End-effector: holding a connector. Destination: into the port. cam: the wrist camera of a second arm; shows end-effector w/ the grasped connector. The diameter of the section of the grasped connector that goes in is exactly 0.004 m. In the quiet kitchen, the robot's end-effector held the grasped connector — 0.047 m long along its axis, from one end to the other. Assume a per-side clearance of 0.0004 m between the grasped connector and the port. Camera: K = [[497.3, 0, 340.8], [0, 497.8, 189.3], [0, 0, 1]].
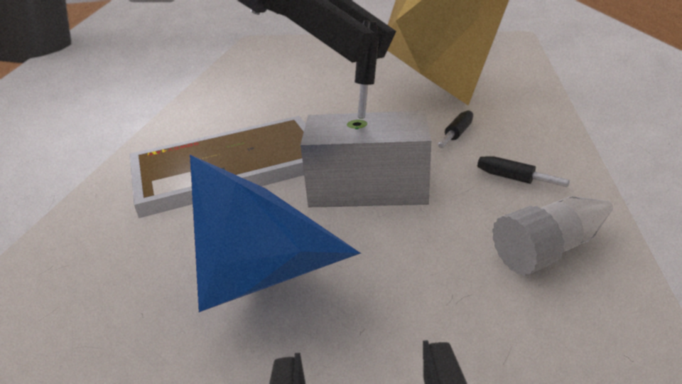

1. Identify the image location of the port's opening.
(357, 124)
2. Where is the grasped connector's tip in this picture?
(361, 118)
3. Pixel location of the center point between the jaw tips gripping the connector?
(374, 46)
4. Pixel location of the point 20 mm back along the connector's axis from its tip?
(364, 78)
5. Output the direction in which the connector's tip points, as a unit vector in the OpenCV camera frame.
[-0.07, 0.91, 0.40]
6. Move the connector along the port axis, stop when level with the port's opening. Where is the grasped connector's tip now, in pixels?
(361, 122)
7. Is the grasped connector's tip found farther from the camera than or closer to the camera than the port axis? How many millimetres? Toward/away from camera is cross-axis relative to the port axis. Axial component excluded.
2 mm farther
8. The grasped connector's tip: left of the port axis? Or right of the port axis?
right
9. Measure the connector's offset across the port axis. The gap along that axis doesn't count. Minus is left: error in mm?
2 mm
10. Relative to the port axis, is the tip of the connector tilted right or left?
left
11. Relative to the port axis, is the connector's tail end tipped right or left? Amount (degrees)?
7.7° right
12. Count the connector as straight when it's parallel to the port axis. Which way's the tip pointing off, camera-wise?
Toward the camera.
